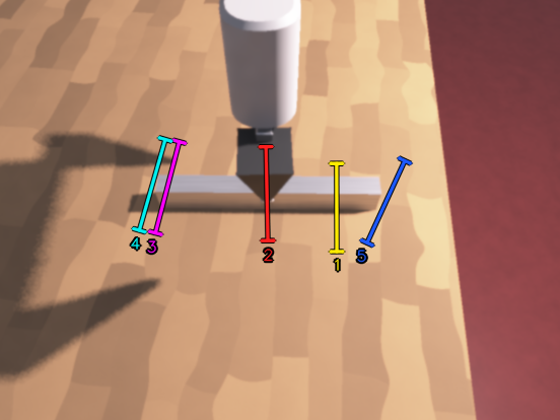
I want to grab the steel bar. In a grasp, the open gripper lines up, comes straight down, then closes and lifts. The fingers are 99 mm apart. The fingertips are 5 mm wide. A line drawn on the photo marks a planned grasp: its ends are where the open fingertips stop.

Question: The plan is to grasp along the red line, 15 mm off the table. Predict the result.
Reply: It's held firmly, and lifts cleanly.
